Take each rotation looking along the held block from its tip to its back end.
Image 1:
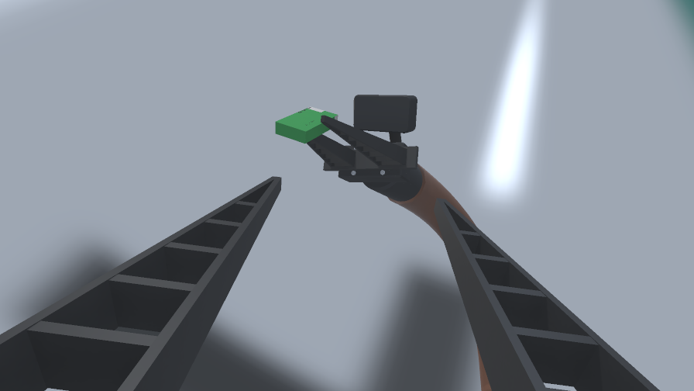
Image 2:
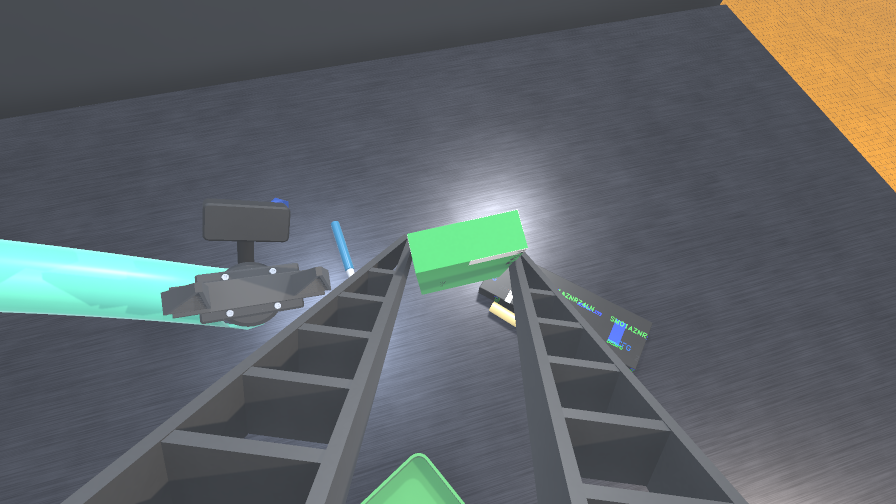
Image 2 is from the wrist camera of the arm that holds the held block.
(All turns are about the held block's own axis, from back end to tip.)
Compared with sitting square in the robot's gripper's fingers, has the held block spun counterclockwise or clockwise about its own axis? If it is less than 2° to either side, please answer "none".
Clockwise
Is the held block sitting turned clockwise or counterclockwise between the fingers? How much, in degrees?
20.6° clockwise
